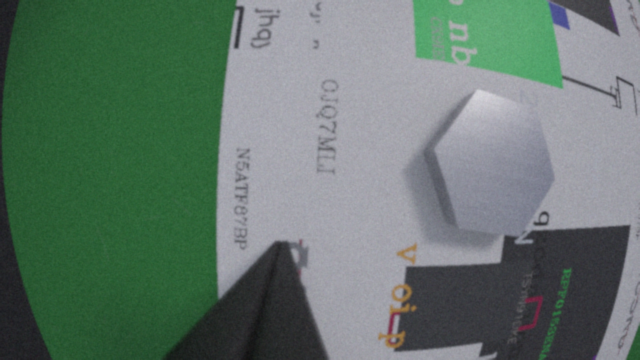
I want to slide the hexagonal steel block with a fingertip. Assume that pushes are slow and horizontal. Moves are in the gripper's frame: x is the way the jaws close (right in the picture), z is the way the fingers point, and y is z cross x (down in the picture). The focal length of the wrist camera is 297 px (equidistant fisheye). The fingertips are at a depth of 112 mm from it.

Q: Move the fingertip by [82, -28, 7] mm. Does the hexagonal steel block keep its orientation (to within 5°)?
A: Yes
